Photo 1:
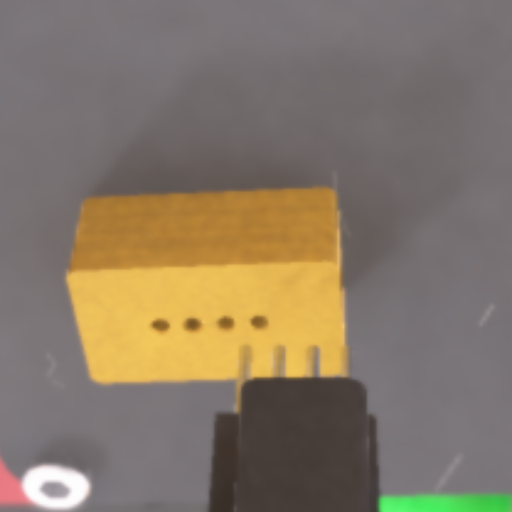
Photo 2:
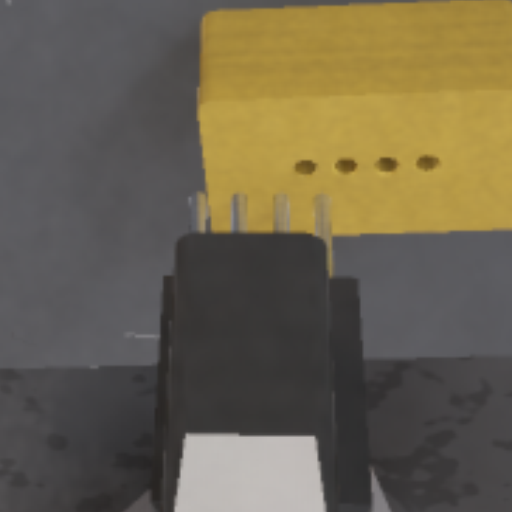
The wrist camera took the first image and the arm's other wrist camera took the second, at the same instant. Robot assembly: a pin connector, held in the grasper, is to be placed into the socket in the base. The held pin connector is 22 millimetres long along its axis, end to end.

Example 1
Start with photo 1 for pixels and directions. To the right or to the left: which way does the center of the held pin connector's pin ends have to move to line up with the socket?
Left
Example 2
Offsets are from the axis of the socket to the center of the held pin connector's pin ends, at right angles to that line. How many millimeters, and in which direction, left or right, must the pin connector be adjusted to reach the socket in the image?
6.7 mm, left
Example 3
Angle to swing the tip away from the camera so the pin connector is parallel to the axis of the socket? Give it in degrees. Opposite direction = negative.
0
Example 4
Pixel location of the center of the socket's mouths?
(209, 324)
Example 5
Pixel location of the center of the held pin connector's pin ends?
(296, 349)
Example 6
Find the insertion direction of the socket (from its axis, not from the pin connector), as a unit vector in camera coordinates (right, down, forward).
[0.03, -0.60, 0.80]
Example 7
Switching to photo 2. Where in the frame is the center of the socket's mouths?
(366, 167)
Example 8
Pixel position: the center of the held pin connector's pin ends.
(260, 198)
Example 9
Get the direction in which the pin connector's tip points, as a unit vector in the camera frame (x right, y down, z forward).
[0.03, -0.60, 0.80]
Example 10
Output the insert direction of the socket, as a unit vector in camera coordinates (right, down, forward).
[0.03, -0.60, 0.80]
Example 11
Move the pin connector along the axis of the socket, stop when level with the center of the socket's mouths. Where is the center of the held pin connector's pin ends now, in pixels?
(260, 167)
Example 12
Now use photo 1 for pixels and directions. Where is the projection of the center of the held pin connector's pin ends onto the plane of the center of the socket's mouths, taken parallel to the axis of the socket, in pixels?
(296, 324)
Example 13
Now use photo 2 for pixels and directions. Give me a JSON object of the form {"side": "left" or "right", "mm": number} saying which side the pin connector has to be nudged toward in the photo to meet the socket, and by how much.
{"side": "right", "mm": 6.7}
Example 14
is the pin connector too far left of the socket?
yes
